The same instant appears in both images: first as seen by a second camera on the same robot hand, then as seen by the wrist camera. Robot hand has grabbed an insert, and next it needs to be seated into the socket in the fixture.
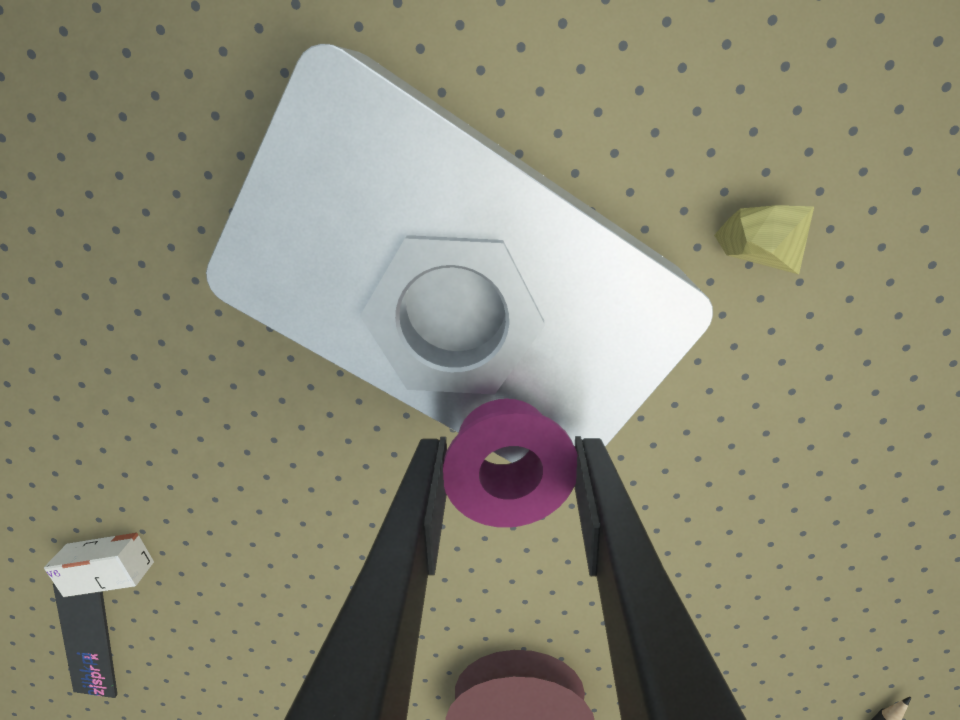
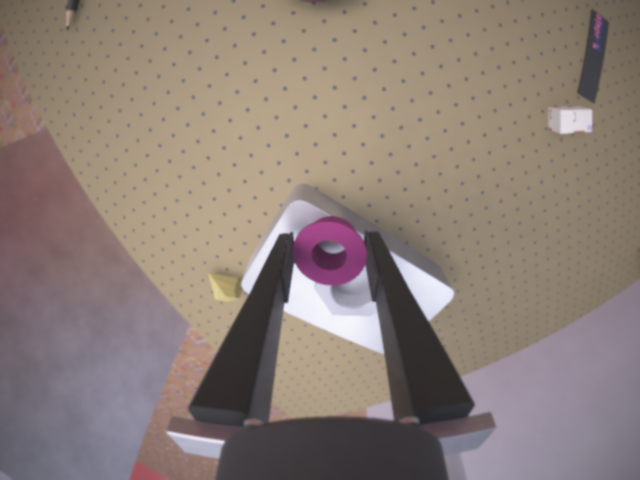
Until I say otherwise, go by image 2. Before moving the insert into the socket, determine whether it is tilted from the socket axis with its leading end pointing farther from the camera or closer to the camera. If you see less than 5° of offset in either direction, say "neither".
neither
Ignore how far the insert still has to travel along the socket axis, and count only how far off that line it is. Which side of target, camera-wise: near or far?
Near.
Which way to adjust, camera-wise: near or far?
Far.
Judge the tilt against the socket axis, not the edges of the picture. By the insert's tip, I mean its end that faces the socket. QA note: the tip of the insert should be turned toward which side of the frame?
Left
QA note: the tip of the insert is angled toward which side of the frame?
Right
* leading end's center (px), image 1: (503, 439)
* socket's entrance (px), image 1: (452, 320)
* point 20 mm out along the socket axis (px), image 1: (445, 348)
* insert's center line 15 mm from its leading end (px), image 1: (510, 468)
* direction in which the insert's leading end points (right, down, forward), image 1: [-0.08, -0.42, 0.91]
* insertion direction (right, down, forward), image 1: [0.04, -0.41, 0.91]
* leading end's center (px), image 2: (332, 239)
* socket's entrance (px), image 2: (355, 290)
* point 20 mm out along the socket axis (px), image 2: (358, 311)
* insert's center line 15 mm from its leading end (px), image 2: (329, 253)
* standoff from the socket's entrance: 2 mm
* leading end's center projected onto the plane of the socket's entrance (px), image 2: (332, 237)
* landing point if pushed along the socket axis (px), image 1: (503, 436)
